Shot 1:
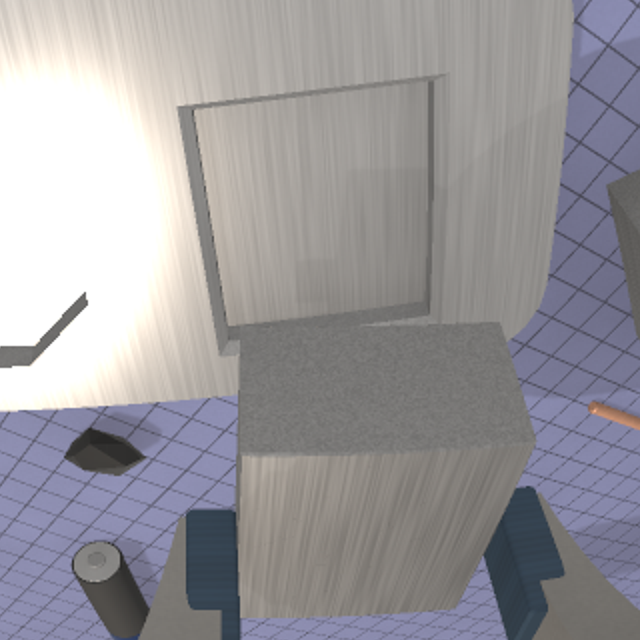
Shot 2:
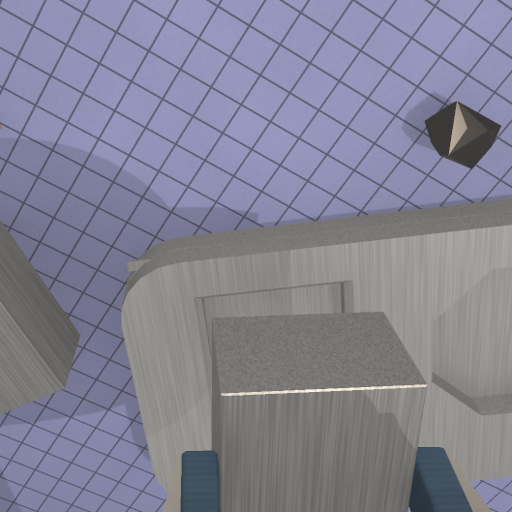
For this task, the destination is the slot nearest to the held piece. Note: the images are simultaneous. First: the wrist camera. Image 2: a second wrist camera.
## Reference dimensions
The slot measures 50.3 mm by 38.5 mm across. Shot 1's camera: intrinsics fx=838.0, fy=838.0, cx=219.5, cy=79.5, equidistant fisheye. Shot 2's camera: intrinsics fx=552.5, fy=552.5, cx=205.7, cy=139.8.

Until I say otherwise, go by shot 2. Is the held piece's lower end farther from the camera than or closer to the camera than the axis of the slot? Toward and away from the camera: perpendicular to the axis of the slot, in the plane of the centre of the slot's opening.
closer
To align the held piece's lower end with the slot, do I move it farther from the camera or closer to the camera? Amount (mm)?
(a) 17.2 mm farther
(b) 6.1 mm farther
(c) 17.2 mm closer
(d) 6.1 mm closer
a
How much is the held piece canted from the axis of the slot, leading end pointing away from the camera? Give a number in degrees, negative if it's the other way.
2.1
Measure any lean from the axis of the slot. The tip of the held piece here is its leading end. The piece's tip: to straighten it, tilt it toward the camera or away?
Toward, by 2.1°.
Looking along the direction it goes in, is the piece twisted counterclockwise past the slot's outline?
No.
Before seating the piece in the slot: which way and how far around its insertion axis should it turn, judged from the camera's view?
counterclockwise 7.2°
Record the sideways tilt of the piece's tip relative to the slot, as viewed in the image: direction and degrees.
Left, 3.1°
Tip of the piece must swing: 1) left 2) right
2
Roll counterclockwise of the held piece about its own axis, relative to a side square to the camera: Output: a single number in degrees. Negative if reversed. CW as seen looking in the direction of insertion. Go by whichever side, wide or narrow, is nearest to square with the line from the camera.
-14.9
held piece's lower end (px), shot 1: [353, 429]
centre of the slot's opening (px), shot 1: [325, 231]
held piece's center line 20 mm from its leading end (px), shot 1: [366, 539]
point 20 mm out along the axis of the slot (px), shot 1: [342, 310]
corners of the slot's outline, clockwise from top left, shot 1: [191, 116], [437, 86], [432, 322], [229, 348]
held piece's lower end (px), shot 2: [292, 405]
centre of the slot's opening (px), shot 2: [280, 368]
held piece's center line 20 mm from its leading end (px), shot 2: [314, 487]
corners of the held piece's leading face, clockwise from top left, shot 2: [211, 316], [382, 310], [362, 483], [211, 491]
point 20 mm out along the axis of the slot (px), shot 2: [291, 428]
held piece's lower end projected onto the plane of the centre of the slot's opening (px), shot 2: [275, 319]
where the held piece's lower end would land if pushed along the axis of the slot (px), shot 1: [330, 306]
